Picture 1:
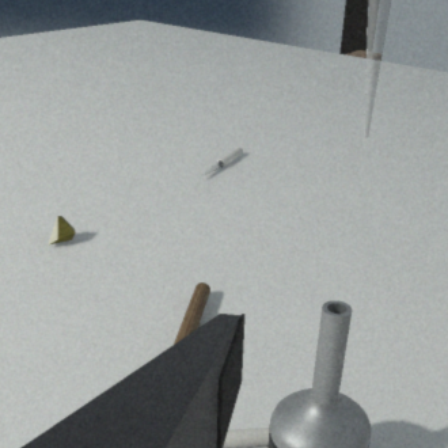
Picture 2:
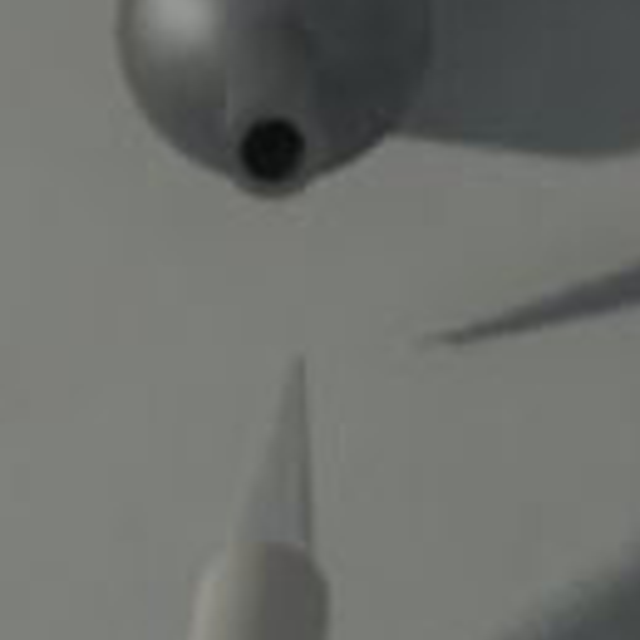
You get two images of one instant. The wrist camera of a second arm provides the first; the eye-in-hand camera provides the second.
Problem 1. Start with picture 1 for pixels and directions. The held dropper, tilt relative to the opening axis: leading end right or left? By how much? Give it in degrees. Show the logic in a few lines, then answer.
Leading end at (366, 137)
30 mm back along its center line: (377, 28)
If it were straight, that would be at (381, 28)
The difference has a component of 4.8 px left
At about 3.65 px/mm, that's 4.8 / 3.65 = 1.3 mm
Its back end leans asin(1.3 / 30) = 2° that way, so its leading end points right
Answer: right, 2°
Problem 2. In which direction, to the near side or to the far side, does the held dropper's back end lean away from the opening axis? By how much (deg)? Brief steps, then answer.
If it were straight, the held dropper would be seen about 74° from end-on
It's seen about 72° from end-on
Its back end leans 74 - 72 = 2° to the near side, so its leading end points to the far side
Answer: near side, 2°
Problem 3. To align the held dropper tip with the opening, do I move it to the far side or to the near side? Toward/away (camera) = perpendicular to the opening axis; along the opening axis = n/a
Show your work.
Picture 1: leading end at (366, 137), opening at (337, 308)
Picture 2: leading end at (297, 360), opening at (273, 150)
Let g be the gap along the axis, d the offset away from picture 1's camera, and s the offset to the right in picture 1
s ≈ 1.4 mm
In picture 1 it looks 52.5 mm out along the axis: 0.85 g + 0.53 d = 52.5
In picture 2 it looks 16.5 mm out along the axis: 0.28 g - 0.73 d + 0.63 s = 16.5
Solving: g = 60.6 mm, d = 1.9 mm
Answer: near side
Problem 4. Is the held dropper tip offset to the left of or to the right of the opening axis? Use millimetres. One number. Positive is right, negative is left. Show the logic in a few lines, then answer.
Leading end at (366, 137), opening at (337, 308)
Gap along the axis ≈ 60.8 mm
Pushed straight in, it lands at (341, 306)
Its miss has a component of 4.1 px right
Scale that way ≈ 2.81 px/mm
Offset = 4.1 / 2.81 = 1.5 mm
Answer: 1.5
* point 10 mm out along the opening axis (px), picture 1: (340, 284)
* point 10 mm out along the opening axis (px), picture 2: (272, 178)
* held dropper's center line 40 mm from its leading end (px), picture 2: (265, 593)
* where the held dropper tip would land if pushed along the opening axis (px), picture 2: (293, 148)
